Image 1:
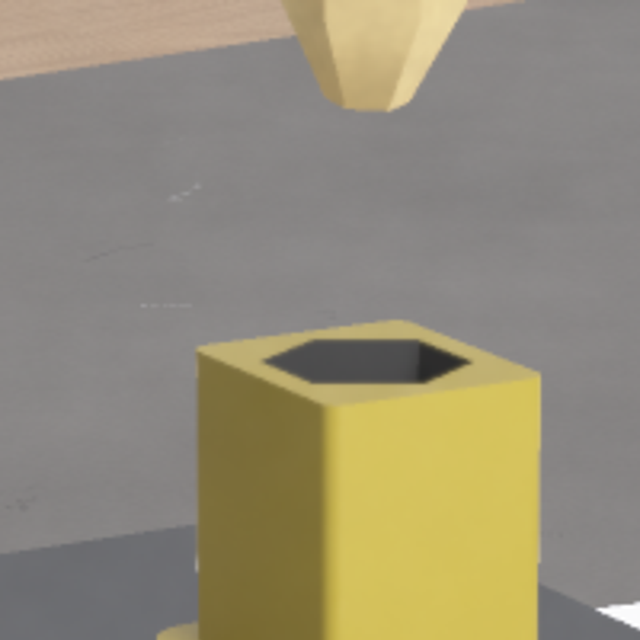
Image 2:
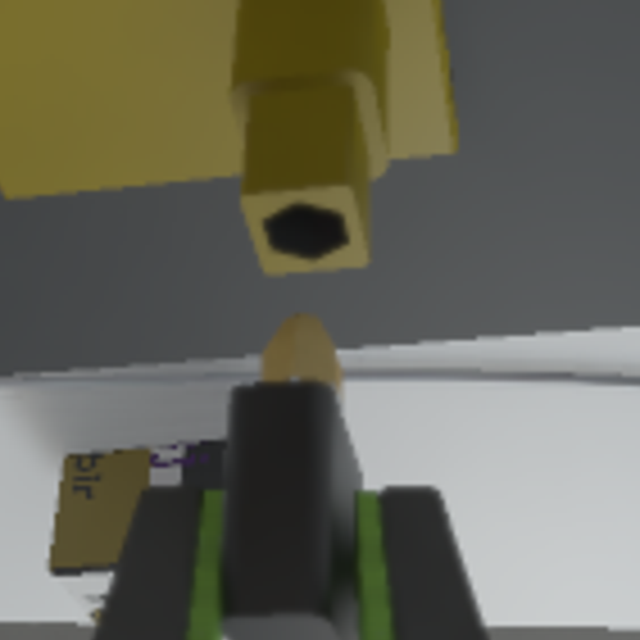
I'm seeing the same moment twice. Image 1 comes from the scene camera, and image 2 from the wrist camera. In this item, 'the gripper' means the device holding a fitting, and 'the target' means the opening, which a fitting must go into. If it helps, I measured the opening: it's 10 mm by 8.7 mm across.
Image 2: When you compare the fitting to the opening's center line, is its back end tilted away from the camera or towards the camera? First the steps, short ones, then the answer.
If it were straight, the fitting would be seen about 54° from end-on
It's seen about 59° from end-on
Its back end leans 59 - 54 = 5° away from the camera, so its tip points towards the camera
Final answer: Away

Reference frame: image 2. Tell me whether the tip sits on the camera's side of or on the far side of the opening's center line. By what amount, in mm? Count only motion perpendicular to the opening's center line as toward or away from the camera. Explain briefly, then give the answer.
Image 2: tip at [303, 322], opening at [306, 232]
Image 1: tip at [366, 100], opening at [367, 361]
Let g be the gap along the axis, d the offset away from image 2's camera, and s the offset to the right in image 2
s ≈ 0.1 mm
In image 2 it looks 8.9 mm out along the axis: 0.77 g + 0.64 d = 8.9
In image 1 it looks 11.9 mm out along the axis: 0.97 g - 0.23 d + 0.08 s = 11.9
Solving: g = 12.1 mm, d = -0.7 mm
Final answer: Camera's side, 0.7 mm

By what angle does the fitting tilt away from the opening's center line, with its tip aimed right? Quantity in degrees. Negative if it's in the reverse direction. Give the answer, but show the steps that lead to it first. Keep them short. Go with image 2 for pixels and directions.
Tip at [303, 322]
30 mm back along its center line: [295, 605]
If it were straight, that would be at [290, 593]
The difference has a component of 5.9 px right
At about 11.08 px/mm, that's 5.9 / 11.08 = 0.5 mm
Its back end leans asin(0.5 / 30) = 1° that way, so its tip points left
Final answer: -1
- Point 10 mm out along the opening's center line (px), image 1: [367, 149]
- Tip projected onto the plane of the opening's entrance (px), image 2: [307, 228]
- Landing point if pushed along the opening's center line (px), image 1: [366, 358]

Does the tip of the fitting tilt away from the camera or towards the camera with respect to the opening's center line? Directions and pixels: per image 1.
Away

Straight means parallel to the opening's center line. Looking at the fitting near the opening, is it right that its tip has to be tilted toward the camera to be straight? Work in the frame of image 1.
Yes
